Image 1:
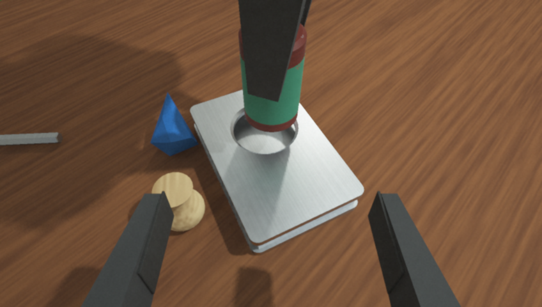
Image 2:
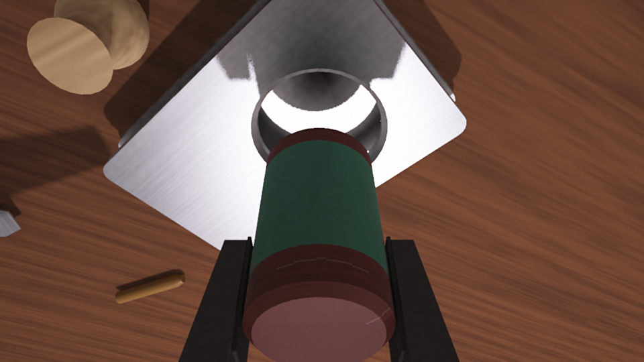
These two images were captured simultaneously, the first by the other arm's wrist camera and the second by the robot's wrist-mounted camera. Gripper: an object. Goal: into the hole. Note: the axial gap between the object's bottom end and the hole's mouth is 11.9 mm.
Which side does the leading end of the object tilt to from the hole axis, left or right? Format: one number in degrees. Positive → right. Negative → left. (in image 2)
0
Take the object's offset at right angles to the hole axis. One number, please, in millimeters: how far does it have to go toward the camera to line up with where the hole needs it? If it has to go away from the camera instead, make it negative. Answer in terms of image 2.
+4.1 mm
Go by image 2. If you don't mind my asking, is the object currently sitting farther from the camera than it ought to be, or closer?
farther
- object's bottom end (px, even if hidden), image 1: (271, 114)
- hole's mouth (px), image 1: (264, 126)
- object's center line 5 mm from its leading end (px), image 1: (271, 108)
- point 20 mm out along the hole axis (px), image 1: (264, 102)
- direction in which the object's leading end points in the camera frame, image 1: [-0.01, 0.59, 0.81]
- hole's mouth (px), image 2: (319, 132)
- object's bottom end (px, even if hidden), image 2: (318, 167)
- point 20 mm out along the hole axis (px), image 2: (319, 174)
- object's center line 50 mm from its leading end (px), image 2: (318, 323)
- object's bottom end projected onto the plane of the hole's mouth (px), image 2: (318, 143)
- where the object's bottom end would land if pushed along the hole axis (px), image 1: (271, 128)
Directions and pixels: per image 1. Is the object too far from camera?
No
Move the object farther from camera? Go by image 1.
Yes
